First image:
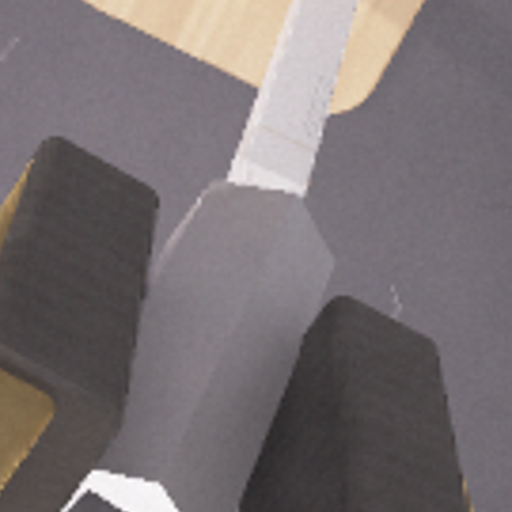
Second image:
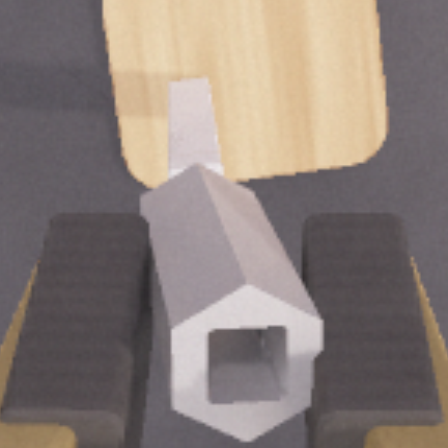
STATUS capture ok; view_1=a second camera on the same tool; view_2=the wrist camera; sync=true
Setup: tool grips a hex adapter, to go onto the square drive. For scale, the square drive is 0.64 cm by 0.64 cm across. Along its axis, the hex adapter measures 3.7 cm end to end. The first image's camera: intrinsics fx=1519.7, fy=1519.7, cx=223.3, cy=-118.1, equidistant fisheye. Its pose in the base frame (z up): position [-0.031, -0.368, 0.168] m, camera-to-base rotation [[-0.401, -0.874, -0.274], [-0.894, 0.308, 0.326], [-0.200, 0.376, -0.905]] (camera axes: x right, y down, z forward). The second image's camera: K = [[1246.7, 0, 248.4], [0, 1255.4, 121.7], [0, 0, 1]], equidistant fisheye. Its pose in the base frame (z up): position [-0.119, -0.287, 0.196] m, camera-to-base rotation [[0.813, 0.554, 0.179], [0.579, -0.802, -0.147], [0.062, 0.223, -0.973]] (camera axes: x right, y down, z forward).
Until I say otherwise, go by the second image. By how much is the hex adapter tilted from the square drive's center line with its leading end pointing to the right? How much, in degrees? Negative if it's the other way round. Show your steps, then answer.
Leading end at (197, 224)
30 mm back along its center line: (234, 330)
If it were straight, that would be at (204, 328)
The difference has a component of 30.0 px to the right
At about 11.41 px/mm, that's 30.0 / 11.41 = 2.6 mm
Its tail end leans asin(2.6 / 30) = 5° that way, so its leading end points to the left
=> -5
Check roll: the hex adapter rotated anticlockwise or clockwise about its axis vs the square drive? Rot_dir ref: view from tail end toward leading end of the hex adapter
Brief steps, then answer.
Across its leading end, its midline runs from (140, 227) to (252, 222)
Matched to the square drive, that would run from (141, 233) to (252, 215)
So it's rolled about 7° clockwise
=> clockwise
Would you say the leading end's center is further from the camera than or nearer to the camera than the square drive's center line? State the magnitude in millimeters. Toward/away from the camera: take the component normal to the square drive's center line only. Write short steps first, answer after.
The second image: leading end at (197, 224), square drive at (198, 195)
The first image: leading end at (253, 246), square drive at (259, 205)
Let g be the gap along the axis, d the offset away from the second image's camera, and s the offset to the right in the second image
s ≈ -0.4 mm
In the second image it looks 3.2 mm out along the axis: 0.28 g + 0.96 d = 3.2
In the first image it looks 3.5 mm out along the axis: 0.59 g - 0.79 d - 0.18 s = 3.5
Solving: g = 7.4 mm, d = 1.2 mm
=> 1.2 mm further
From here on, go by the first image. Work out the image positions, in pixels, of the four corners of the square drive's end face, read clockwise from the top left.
(244, 171), (297, 197), (273, 238), (221, 213)
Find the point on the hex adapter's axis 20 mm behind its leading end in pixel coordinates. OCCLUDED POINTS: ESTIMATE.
(185, 386)
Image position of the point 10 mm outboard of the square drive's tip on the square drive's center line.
(237, 271)
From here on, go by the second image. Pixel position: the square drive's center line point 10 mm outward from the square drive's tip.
(200, 221)
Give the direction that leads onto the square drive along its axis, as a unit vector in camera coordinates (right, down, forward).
[-0.06, -0.22, 0.97]
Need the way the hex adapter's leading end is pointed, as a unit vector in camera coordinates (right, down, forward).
[-0.15, -0.23, 0.96]
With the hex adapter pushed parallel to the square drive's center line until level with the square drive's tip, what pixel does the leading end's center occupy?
(195, 205)
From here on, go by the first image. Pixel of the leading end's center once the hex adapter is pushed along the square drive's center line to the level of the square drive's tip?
(268, 198)
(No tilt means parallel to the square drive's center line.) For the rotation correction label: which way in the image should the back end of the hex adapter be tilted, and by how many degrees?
Right, 5°
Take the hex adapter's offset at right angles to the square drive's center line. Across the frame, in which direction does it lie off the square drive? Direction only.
right
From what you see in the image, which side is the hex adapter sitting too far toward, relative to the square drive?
The right
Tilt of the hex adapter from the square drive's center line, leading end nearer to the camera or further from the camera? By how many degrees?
2 degrees further
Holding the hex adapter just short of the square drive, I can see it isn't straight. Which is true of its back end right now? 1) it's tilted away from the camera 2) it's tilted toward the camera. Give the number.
2
